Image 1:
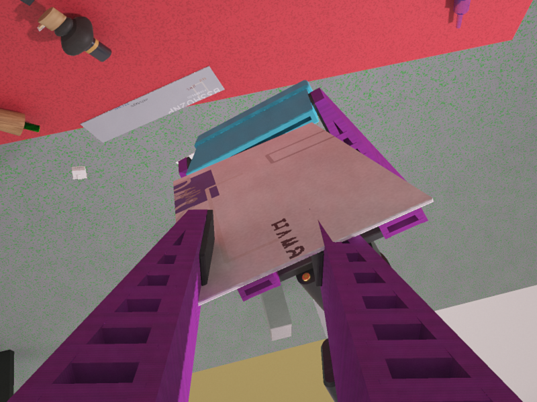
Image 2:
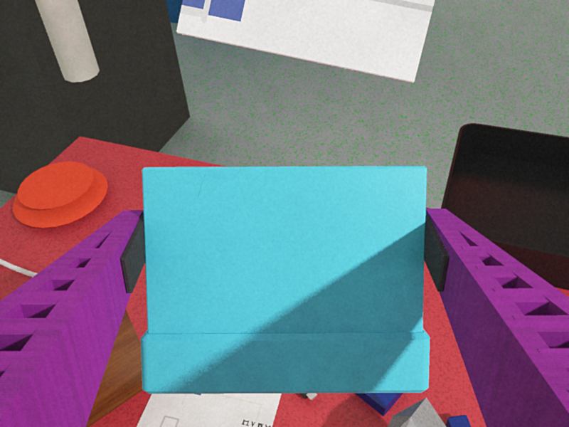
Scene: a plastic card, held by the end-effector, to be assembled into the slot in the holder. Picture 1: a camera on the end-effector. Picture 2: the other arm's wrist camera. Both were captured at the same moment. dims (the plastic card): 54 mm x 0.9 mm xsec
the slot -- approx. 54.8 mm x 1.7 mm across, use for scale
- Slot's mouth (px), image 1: (250, 148)
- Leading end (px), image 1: (243, 152)
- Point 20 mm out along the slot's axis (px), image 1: (248, 166)
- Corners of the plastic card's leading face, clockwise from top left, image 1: (176, 179), (308, 123), (309, 125), (177, 181)
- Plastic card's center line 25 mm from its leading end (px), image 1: (255, 171)
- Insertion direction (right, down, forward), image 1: [0.00, -0.43, 0.90]
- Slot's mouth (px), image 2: (284, 166)
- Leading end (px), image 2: (292, 57)
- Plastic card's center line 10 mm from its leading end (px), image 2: (302, 11)
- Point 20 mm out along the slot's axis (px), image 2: (283, 70)
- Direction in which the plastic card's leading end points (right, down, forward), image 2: [-0.22, 0.97, 0.11]
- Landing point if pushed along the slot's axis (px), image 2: (292, 166)
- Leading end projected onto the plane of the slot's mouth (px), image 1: (246, 132)

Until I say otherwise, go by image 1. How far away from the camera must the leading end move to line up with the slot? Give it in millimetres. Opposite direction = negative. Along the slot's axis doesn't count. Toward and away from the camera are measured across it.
7

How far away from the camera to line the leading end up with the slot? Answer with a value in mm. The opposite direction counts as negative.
7

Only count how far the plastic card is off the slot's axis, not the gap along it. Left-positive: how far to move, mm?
-3 mm

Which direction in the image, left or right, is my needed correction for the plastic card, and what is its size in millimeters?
Right, 3 mm

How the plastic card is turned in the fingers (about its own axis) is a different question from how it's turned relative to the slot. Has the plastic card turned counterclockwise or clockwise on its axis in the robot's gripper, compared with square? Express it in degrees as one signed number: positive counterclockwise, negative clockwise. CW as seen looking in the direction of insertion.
21

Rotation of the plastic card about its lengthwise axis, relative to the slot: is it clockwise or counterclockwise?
Clockwise

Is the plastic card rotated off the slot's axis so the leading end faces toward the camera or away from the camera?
Away

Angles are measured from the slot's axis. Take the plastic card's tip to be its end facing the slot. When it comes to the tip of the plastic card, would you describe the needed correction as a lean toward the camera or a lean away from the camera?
Toward

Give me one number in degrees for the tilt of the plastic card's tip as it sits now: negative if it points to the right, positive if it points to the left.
+11°
